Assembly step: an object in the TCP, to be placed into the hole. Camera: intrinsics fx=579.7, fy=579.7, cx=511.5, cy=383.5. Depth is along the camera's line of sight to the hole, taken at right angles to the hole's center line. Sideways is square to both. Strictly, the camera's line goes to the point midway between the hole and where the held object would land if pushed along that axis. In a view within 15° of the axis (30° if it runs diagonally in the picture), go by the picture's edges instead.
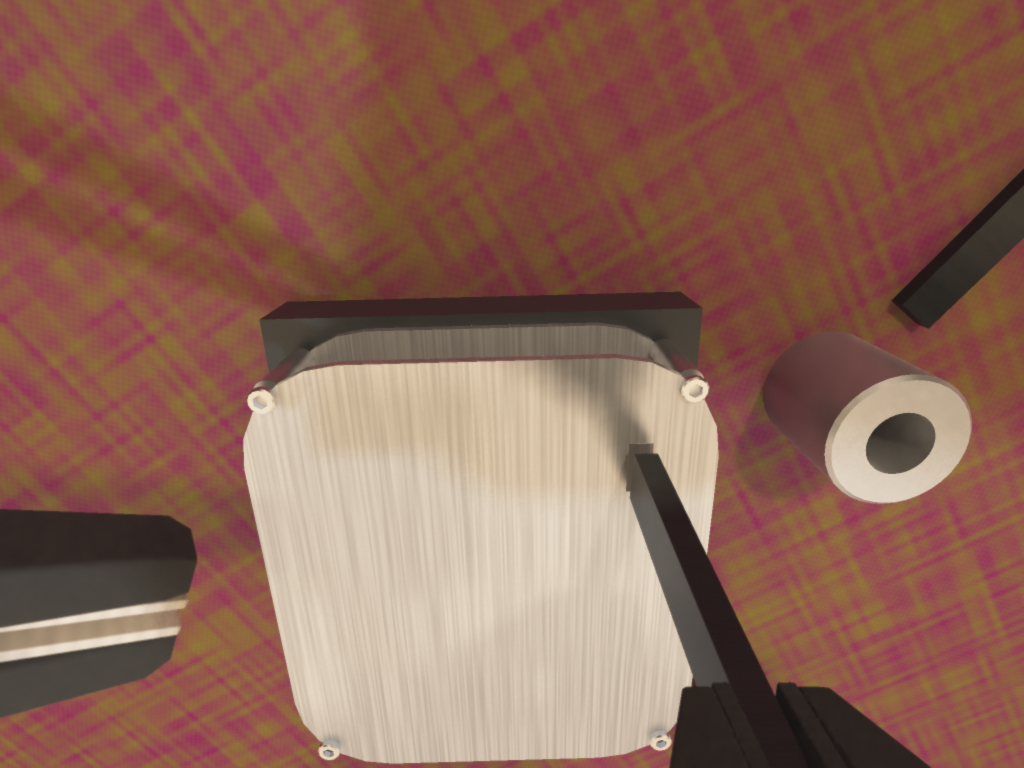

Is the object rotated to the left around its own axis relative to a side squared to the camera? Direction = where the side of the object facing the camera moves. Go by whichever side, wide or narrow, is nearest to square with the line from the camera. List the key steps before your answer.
Across its tip, its midline runs from [631, 476] to [655, 475]
Square to the camera, that would run from [632, 480] to [654, 471]
So it's rolled about 24° to the right
=> No
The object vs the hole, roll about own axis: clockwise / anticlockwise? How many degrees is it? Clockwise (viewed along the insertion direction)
1° clockwise
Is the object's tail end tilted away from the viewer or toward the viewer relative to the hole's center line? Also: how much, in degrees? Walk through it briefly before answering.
If it were straight, the object would be seen about 33° from end-on
It's seen about 37° from end-on
Its tail end leans 37 - 33 = 4° away from the viewer, so its tip points toward the viewer
=> 4° away
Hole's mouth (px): [640, 467]
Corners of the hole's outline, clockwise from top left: [629, 444], [653, 443], [650, 490], [626, 490]
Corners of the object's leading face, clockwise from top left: [634, 453], [657, 453], [652, 497], [629, 497]
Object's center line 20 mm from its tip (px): [677, 559]
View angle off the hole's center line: 32°
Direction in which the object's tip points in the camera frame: [-0.03, -0.43, 0.90]
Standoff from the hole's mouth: 2.7 mm
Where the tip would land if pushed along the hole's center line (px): [640, 468]
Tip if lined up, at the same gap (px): [643, 475]
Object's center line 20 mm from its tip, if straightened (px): [676, 550]
